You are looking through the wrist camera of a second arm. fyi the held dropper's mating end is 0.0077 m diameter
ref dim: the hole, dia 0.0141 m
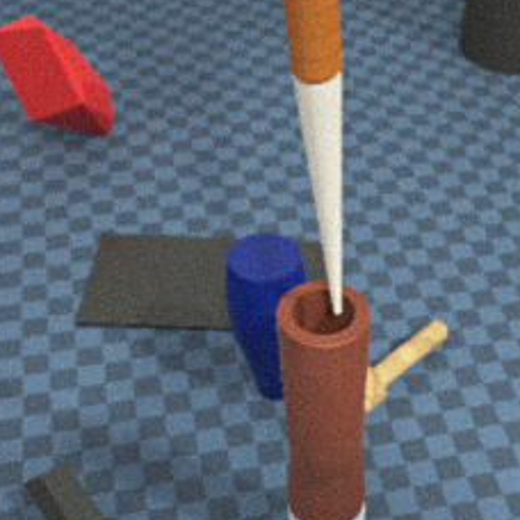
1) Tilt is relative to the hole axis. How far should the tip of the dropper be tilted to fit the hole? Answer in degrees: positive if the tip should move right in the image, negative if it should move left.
-4°

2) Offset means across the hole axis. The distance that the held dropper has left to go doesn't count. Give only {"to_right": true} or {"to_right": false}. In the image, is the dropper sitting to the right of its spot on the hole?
{"to_right": true}
